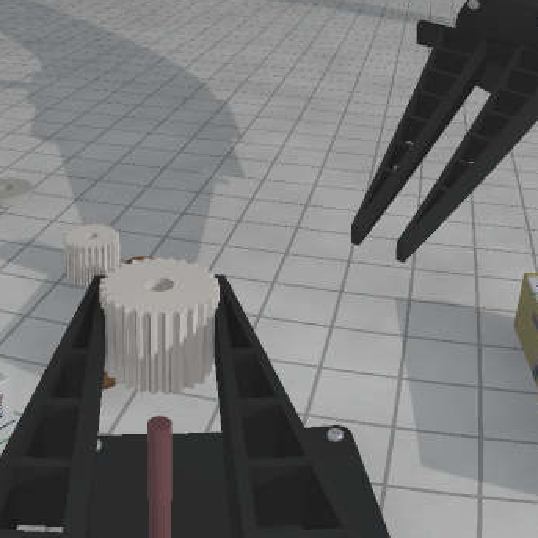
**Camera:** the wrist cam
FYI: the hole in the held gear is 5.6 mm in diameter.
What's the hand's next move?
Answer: It's lined up and straight, so guide it straight on.
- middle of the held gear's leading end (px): x=159, y=361
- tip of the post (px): x=159, y=423
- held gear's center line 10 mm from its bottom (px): x=159, y=319
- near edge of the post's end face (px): x=159, y=430
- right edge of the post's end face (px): x=171, y=423
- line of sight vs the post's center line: 52°
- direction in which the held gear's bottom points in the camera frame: [0.00, 0.95, 0.31]
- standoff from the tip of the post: 16.3 mm
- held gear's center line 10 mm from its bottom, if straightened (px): x=159, y=319
